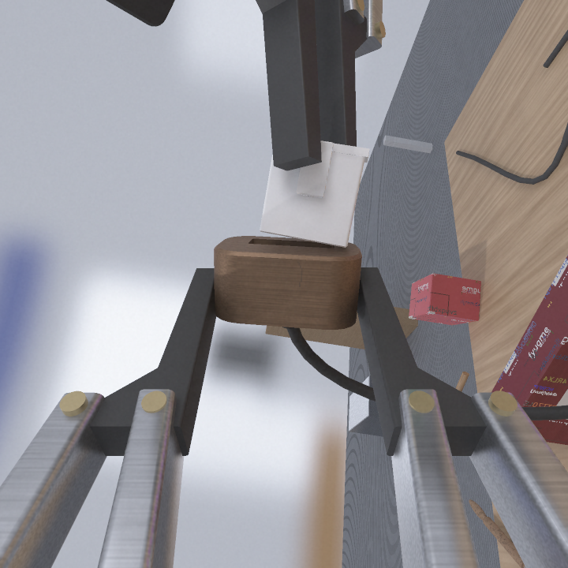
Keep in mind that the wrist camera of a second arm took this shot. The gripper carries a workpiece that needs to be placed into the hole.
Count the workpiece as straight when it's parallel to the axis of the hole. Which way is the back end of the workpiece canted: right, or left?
It's canted right.
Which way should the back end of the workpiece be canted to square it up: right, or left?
It should be canted left.
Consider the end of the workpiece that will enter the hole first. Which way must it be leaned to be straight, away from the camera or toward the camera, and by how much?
Away from the camera, 8°
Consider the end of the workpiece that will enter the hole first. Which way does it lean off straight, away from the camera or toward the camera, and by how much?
Toward the camera, 8°
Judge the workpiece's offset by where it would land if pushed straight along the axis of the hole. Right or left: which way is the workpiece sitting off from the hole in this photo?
right
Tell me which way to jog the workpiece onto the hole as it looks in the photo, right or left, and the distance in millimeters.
Left, 3 millimeters
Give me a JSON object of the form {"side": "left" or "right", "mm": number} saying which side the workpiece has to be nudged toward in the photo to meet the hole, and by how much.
{"side": "left", "mm": 3}
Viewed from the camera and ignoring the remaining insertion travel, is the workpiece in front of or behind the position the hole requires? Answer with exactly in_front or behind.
in_front
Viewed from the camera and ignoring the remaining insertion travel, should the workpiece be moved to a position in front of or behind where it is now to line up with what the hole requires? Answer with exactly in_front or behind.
behind
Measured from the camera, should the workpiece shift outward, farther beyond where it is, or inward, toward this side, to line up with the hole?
Outward
